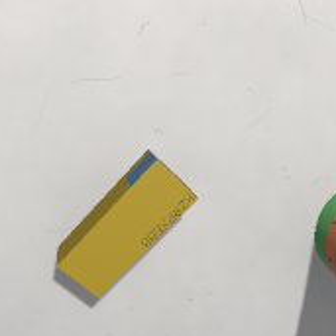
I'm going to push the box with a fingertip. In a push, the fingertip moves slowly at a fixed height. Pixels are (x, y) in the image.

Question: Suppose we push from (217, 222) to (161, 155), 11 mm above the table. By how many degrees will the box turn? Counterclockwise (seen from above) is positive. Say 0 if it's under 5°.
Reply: 34
